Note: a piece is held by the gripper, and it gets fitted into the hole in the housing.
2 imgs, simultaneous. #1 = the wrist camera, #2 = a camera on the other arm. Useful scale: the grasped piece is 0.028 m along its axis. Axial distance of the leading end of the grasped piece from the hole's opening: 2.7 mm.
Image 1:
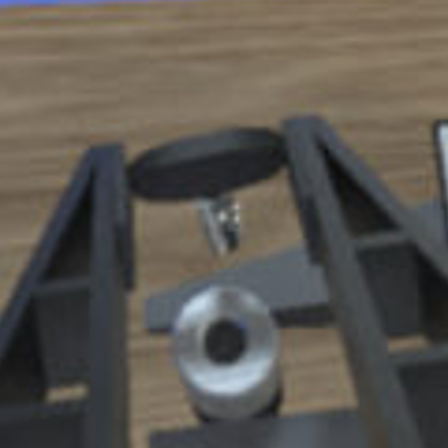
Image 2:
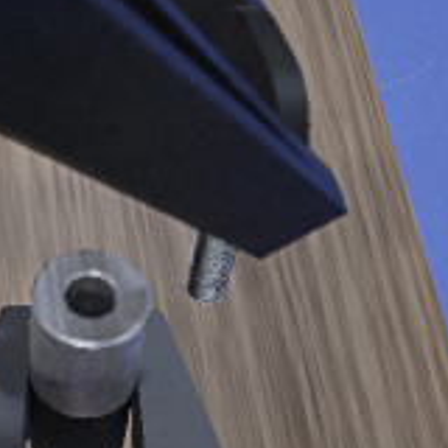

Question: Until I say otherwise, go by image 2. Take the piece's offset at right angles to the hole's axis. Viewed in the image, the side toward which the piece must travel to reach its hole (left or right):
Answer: Left
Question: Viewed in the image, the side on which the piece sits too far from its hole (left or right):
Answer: Right
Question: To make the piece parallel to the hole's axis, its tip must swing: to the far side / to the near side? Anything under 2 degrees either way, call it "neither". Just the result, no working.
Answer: neither
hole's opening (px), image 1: [223, 340]
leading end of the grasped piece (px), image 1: [223, 237]
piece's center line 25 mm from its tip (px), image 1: [205, 158]
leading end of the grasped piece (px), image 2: [203, 288]
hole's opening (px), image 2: [90, 293]
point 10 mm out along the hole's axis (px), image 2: [98, 224]
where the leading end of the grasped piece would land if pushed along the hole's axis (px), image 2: [199, 305]
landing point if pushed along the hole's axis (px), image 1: [225, 244]
